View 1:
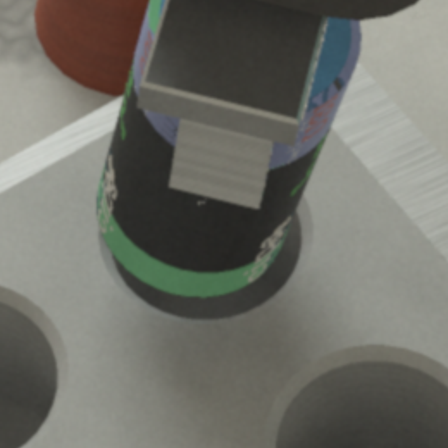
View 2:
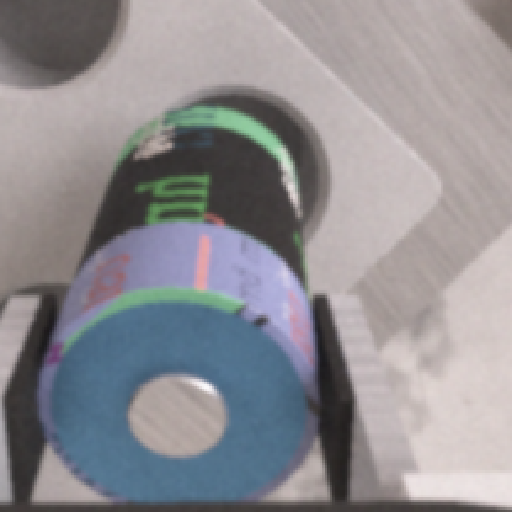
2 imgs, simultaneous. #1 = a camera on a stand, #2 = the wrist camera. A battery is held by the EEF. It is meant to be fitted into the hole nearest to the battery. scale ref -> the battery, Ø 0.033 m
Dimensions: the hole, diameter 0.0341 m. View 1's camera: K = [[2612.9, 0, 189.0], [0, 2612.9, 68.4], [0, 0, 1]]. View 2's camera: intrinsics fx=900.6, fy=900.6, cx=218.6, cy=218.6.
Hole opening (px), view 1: [205, 231]
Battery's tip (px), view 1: [191, 212]
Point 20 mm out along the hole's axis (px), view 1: [203, 167]
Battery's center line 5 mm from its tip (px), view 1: [195, 198]
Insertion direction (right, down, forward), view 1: [0.02, 0.59, 0.81]
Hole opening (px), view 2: [231, 184]
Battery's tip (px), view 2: [204, 194]
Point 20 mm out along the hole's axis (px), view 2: [233, 210]
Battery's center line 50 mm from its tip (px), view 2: [184, 357]
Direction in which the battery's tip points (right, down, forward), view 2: [0.03, -0.44, 0.90]
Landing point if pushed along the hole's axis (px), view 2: [205, 178]
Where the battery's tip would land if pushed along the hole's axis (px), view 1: [192, 253]
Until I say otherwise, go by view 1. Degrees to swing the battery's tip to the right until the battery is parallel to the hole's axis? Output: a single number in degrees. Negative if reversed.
+10
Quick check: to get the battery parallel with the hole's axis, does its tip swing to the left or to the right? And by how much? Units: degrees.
Right, 10 deg
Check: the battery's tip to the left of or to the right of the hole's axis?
Left
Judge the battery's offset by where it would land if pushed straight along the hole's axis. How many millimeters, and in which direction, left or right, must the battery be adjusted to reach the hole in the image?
2.4 mm, right
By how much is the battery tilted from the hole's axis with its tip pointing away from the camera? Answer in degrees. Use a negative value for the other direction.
+5
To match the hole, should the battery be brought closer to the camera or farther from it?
Farther
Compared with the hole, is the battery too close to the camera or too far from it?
Too close
